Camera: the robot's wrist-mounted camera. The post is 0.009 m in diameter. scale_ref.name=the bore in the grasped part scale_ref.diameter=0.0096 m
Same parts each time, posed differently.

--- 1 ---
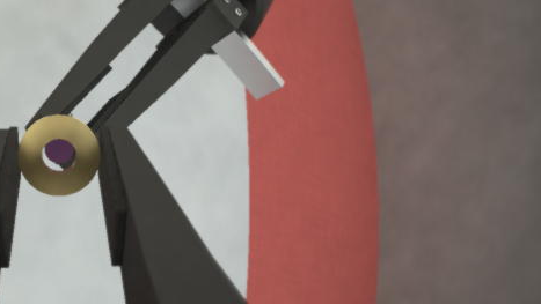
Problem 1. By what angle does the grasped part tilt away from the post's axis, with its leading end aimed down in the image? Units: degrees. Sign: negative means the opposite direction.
0
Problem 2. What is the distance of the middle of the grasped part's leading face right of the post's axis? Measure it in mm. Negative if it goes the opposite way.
0.0
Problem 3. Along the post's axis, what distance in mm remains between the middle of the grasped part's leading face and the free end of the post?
Hard to tell from nearly end-on: roughly 3 to 17 mm. A side view would help.

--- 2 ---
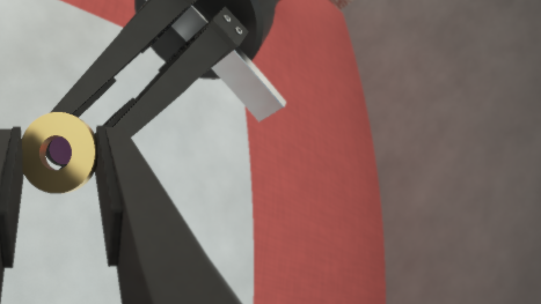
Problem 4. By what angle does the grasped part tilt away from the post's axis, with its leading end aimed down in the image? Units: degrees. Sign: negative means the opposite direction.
5
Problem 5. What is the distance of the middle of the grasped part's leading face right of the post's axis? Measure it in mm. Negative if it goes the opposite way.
-0.9
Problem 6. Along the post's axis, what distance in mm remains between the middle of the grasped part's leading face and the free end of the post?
Hard to tell from nearly end-on: roughly 2 to 15 mm. A side view would help.

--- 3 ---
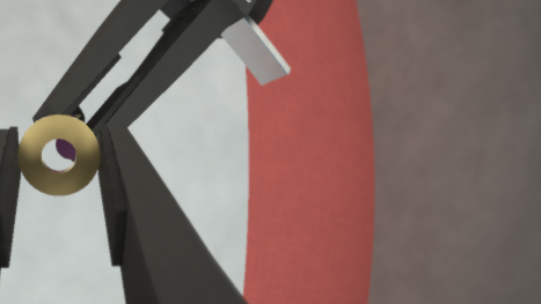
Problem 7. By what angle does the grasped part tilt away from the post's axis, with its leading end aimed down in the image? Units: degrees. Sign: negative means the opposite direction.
4
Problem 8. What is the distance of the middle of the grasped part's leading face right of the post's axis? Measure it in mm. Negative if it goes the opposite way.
-3.6
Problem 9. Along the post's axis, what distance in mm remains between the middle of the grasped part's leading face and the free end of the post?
Hard to tell from nearly end-on: roughly 0 to 14 mm. A side view would help.

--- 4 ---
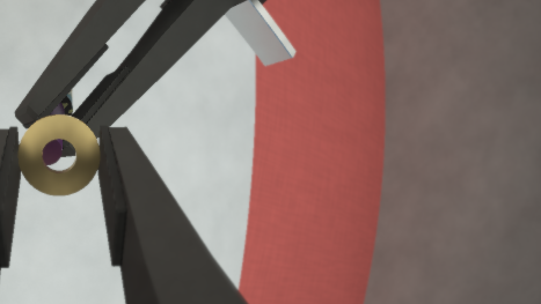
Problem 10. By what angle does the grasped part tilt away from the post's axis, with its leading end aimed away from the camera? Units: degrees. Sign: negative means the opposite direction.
12
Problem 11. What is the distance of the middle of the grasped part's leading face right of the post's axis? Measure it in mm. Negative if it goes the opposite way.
3.6
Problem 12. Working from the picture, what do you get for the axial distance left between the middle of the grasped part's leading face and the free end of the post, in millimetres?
2.9

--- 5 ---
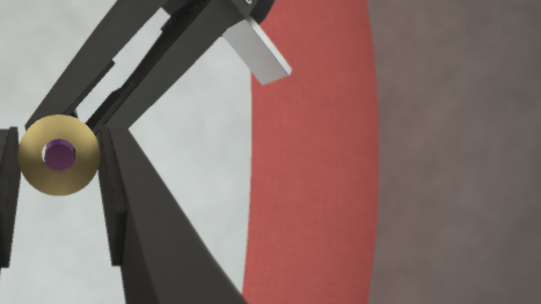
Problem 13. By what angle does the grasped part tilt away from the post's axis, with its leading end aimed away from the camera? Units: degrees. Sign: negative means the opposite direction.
7
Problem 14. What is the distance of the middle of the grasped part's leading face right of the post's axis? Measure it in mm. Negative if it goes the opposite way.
-0.1
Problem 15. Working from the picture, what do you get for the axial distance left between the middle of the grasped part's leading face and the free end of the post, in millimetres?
6.0

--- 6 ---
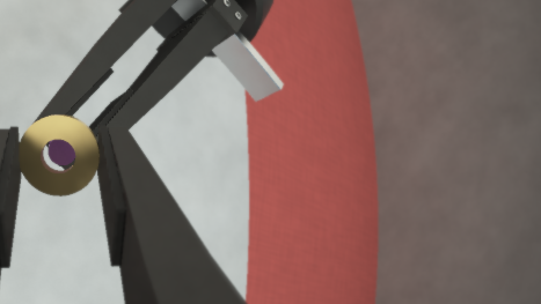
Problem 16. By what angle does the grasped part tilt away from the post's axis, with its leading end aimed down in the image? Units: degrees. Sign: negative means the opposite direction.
-1
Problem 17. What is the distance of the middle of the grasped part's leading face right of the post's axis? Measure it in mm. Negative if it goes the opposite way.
-0.7
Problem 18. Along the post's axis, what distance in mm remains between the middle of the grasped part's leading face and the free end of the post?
Hard to tell from nearly end-on: roughly 5 to 20 mm. A side view would help.

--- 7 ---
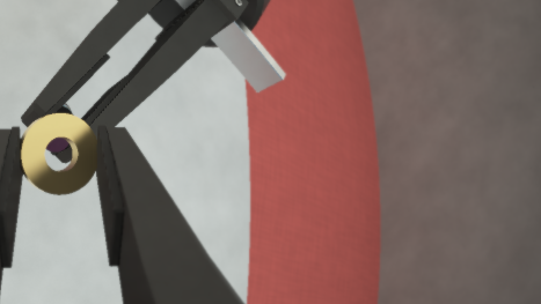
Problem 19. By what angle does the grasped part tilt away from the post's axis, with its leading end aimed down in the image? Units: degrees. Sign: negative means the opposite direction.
7
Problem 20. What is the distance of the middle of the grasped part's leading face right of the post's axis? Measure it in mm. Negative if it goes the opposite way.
0.5
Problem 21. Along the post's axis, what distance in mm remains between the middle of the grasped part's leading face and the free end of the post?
Hard to tell from nearly end-on: roughly 0 to 13 mm. A side view would help.

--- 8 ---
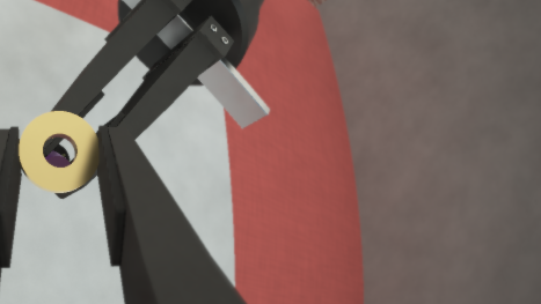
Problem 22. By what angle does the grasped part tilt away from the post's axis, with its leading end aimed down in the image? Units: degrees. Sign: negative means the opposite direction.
14
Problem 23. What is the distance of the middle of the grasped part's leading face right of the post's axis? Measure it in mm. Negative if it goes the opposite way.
-0.3
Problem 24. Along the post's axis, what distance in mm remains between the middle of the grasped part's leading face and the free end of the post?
Hard to tell from nearly end-on: roughly 1 to 14 mm. A side view would help.
